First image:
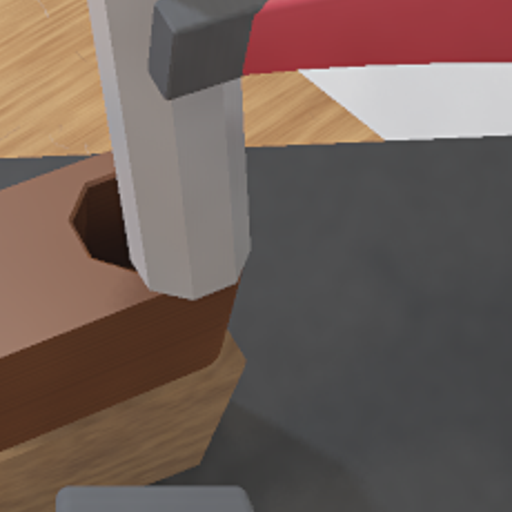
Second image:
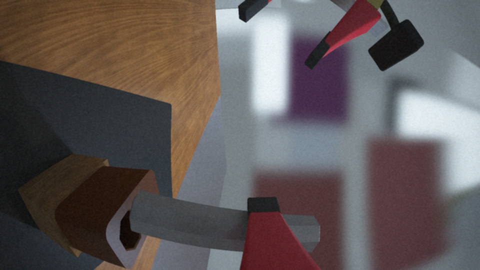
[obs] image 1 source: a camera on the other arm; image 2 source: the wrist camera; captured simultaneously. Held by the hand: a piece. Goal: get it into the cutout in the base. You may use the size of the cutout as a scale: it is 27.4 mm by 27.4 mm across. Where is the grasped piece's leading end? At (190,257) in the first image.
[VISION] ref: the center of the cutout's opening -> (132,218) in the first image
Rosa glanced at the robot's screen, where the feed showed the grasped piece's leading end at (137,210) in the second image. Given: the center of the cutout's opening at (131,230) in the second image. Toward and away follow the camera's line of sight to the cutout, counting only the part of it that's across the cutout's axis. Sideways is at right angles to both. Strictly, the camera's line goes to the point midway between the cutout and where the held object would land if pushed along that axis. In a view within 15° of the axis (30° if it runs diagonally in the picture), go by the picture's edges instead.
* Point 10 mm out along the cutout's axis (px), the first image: (134,195)
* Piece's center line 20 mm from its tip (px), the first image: (183,194)
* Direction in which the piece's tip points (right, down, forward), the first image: [0.19, 0.68, 0.71]
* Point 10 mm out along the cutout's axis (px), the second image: (143,232)
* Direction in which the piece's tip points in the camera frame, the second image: [-0.97, -0.20, -0.14]
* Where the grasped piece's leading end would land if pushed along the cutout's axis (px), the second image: (118,207)
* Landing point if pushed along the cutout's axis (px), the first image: (184,289)
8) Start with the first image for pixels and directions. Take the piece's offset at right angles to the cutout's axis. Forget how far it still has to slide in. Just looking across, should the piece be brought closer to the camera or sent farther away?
farther away
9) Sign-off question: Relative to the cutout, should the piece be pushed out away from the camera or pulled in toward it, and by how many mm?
Out away from the camera, 18.0 mm
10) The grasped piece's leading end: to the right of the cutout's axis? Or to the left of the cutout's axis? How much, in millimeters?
14.7 mm right
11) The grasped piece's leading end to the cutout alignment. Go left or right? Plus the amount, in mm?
14.7 mm left
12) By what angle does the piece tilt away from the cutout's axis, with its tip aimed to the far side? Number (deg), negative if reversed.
-9
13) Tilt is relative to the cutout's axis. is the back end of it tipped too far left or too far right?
left
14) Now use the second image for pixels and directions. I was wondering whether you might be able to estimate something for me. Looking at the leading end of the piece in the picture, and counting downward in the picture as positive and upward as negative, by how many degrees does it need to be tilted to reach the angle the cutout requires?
+6°
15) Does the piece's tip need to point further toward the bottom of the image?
Yes
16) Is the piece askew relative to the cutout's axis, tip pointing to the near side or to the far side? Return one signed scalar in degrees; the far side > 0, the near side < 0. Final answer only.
-13
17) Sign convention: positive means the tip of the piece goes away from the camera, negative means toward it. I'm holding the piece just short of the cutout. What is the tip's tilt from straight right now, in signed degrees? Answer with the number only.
-13
